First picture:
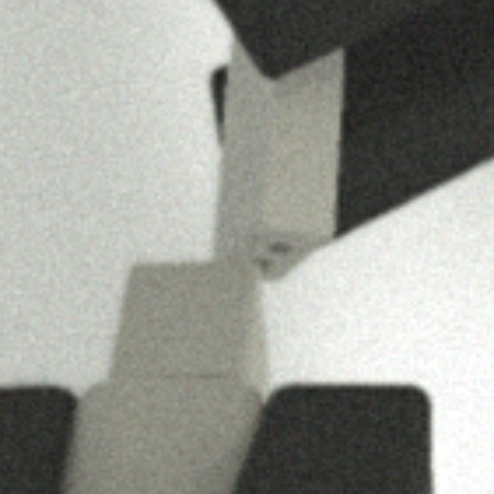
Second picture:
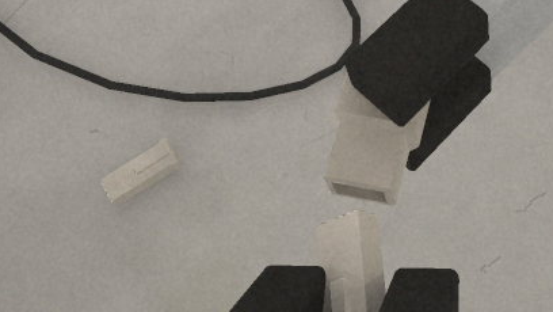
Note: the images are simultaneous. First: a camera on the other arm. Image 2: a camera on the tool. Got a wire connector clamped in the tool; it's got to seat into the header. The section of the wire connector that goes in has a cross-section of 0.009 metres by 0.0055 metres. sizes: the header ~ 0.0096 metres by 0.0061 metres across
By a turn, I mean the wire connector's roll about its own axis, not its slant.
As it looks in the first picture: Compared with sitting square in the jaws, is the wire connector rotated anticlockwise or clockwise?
clockwise

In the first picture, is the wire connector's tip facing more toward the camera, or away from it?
toward

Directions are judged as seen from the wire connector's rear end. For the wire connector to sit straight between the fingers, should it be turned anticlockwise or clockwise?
clockwise

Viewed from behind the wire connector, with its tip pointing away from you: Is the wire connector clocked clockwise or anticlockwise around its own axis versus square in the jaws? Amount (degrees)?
31.4 degrees anticlockwise

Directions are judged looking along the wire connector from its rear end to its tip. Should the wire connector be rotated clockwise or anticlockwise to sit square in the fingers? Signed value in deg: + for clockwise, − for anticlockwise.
31.4
